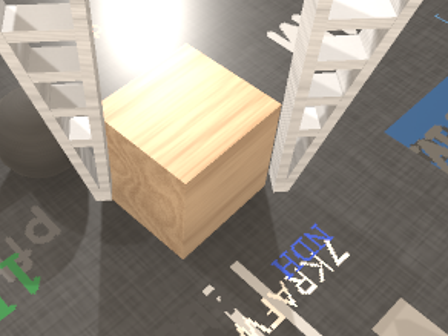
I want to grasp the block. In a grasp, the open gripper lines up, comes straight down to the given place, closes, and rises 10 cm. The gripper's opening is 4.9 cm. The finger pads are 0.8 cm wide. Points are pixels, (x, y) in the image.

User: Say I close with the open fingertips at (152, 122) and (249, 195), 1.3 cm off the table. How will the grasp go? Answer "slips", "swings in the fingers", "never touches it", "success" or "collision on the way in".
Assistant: success
